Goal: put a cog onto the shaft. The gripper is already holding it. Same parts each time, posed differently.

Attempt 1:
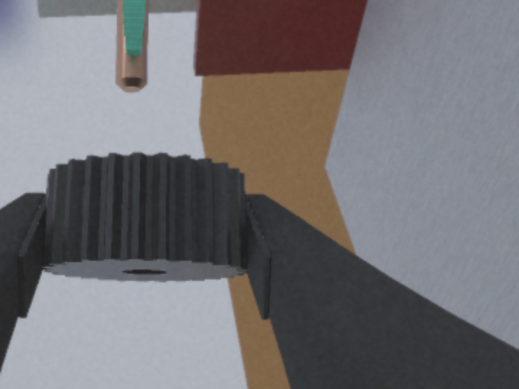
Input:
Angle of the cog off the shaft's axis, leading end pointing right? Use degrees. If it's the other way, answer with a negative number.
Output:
0.5
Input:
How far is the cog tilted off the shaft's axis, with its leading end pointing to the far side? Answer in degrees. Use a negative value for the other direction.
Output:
0.1
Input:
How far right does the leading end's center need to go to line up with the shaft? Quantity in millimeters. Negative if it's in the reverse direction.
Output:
-3.9
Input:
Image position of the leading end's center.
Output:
(146, 178)
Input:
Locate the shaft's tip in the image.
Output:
(131, 89)
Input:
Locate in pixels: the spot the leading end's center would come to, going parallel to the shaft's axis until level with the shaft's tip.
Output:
(147, 87)

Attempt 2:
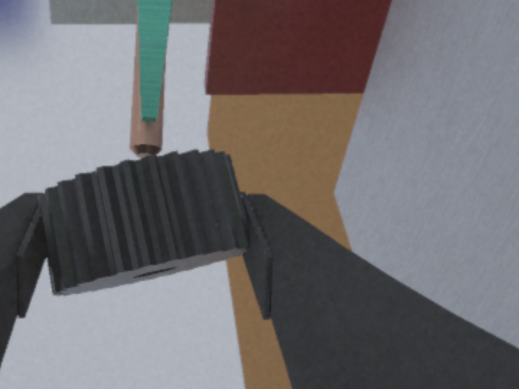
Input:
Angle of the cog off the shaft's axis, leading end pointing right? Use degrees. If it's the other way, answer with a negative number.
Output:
-15.1
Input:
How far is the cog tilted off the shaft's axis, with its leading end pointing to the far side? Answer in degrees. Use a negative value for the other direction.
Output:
-2.0
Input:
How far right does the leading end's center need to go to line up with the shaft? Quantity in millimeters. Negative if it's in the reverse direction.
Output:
2.1
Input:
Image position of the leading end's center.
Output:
(135, 180)
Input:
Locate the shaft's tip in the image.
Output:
(145, 156)
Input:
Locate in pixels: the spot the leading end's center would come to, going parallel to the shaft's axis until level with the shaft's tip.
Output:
(136, 150)

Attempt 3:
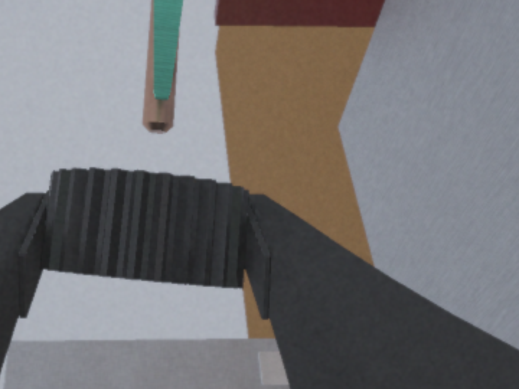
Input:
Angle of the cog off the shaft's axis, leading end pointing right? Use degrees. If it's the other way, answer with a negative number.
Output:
1.5
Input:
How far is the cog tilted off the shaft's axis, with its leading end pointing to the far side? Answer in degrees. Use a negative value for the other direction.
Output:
-0.1
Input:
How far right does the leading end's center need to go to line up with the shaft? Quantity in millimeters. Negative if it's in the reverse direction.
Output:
0.8
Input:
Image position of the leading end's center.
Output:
(150, 183)
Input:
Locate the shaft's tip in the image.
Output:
(157, 132)
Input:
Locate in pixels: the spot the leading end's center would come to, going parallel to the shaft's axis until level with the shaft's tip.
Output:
(154, 122)

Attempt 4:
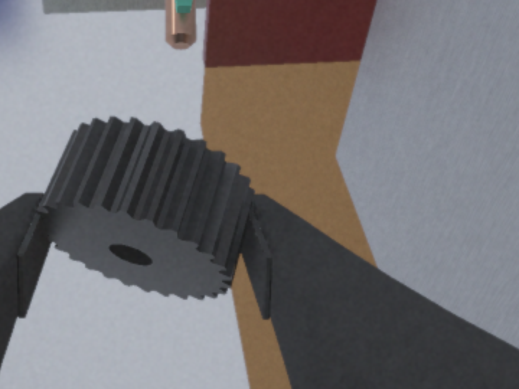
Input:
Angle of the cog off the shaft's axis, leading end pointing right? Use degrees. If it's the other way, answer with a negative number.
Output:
17.6
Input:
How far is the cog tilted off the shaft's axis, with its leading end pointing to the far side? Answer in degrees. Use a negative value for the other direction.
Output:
13.4
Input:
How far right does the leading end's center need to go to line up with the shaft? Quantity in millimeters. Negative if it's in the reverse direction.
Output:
5.1
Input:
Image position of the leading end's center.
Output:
(160, 172)
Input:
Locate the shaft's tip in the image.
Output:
(180, 46)
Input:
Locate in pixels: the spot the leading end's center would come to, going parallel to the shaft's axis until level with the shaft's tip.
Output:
(160, 46)

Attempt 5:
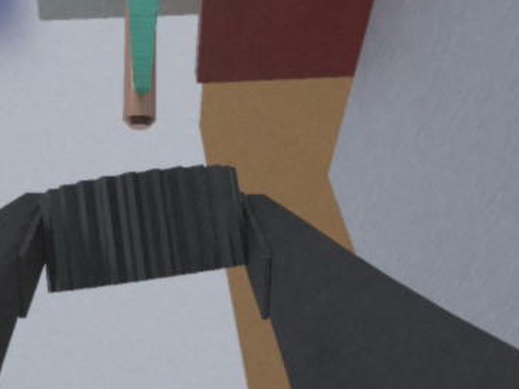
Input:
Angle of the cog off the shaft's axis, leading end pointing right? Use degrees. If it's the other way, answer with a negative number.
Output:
-8.4
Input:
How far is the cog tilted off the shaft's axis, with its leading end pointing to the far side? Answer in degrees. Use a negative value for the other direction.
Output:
-6.5
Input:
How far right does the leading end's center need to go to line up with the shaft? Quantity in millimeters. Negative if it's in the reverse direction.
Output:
0.0
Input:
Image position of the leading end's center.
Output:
(138, 183)
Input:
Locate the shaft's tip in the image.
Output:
(139, 127)
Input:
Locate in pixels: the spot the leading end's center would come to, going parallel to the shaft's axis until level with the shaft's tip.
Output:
(139, 125)

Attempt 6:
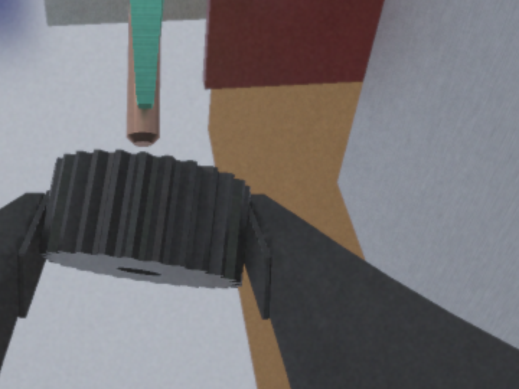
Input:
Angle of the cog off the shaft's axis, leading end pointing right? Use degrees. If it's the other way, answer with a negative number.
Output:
7.8
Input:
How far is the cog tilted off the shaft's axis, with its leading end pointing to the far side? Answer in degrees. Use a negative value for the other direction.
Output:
-0.4
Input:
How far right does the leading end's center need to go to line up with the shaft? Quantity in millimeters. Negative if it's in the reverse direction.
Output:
-2.3
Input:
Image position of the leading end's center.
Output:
(152, 178)
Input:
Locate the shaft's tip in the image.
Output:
(143, 144)
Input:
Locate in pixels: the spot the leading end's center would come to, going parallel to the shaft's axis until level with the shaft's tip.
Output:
(152, 145)

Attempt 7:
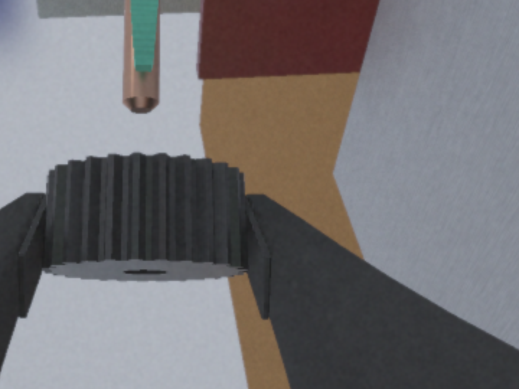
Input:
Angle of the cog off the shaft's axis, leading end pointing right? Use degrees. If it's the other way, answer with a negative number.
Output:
0.0
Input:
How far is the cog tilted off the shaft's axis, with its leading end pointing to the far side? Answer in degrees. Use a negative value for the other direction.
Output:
0.0
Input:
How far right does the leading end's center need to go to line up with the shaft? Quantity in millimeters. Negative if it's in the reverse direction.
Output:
-1.3
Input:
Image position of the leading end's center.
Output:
(146, 178)
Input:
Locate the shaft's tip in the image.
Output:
(140, 110)
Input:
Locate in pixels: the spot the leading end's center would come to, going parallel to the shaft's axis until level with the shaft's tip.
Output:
(146, 134)

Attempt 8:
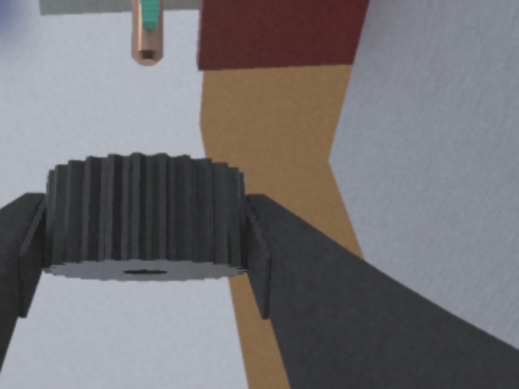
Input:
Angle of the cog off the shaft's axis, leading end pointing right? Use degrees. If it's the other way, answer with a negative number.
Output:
0.0
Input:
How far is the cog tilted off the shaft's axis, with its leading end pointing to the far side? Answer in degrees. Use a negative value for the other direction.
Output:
0.0
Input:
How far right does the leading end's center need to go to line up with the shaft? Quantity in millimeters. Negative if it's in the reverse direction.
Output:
0.0
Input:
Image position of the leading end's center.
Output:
(146, 178)
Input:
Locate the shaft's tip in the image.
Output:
(147, 62)
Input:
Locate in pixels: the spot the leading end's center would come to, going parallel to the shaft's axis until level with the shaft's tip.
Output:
(147, 62)
